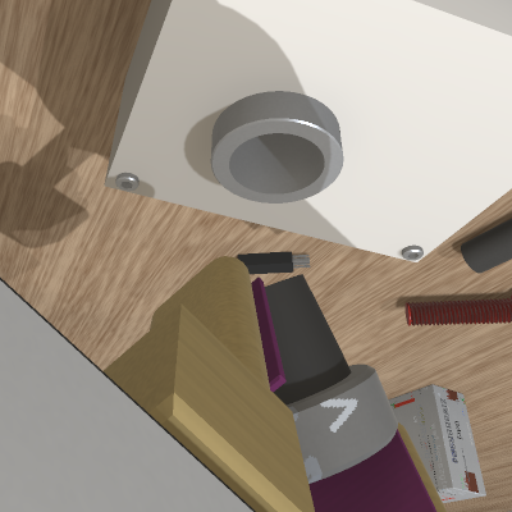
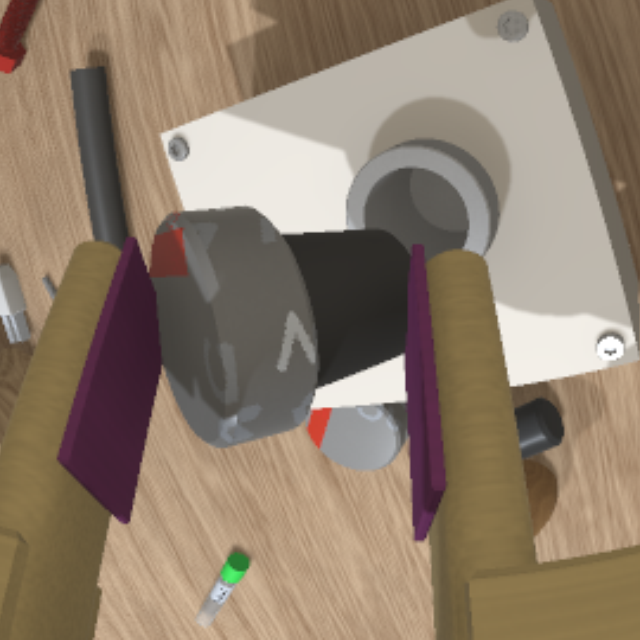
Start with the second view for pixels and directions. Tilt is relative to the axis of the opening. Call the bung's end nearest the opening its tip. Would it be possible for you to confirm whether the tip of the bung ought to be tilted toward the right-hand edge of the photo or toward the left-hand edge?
It ought to be tilted toward the left-hand edge.
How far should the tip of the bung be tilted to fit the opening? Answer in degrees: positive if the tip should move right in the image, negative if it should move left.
-32°
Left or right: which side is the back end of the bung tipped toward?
Left
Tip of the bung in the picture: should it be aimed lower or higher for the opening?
higher
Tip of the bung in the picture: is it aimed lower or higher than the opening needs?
lower
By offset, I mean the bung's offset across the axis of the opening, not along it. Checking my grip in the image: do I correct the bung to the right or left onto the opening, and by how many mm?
Left, 7 mm
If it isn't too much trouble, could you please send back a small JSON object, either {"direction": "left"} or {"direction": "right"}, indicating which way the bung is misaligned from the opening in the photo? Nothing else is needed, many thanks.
{"direction": "right"}
